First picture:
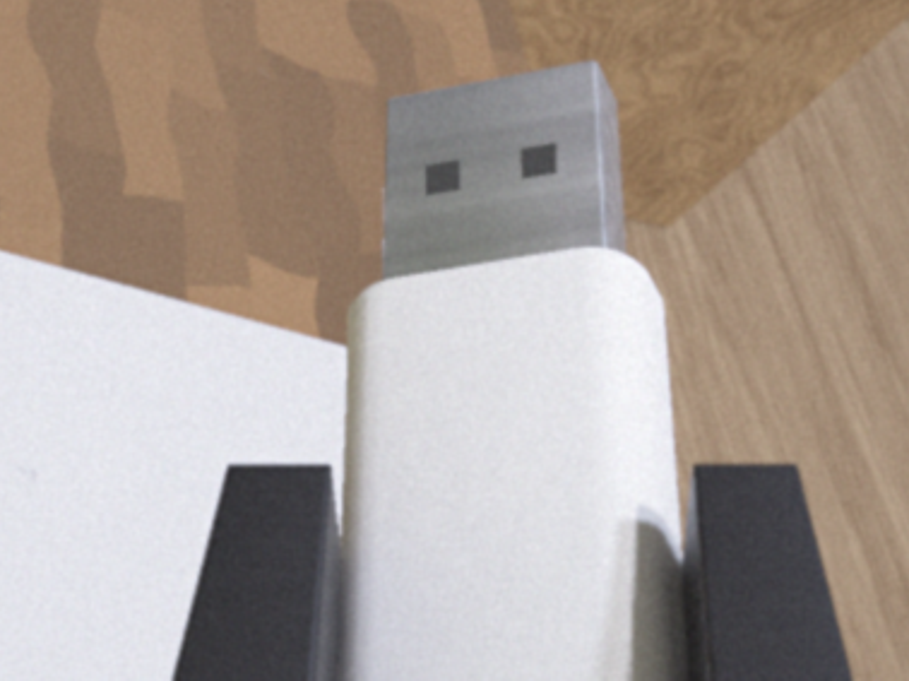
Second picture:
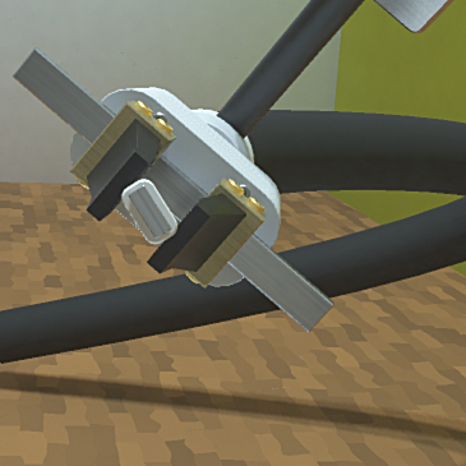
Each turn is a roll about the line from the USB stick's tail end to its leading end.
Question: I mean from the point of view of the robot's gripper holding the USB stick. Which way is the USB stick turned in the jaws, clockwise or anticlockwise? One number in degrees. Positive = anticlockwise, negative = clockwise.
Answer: 17
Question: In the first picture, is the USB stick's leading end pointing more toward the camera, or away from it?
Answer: Away
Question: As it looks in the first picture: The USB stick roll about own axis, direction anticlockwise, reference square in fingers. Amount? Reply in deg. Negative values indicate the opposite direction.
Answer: 17
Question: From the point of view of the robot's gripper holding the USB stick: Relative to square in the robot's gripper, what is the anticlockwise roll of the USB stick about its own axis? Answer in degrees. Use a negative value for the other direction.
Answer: 17
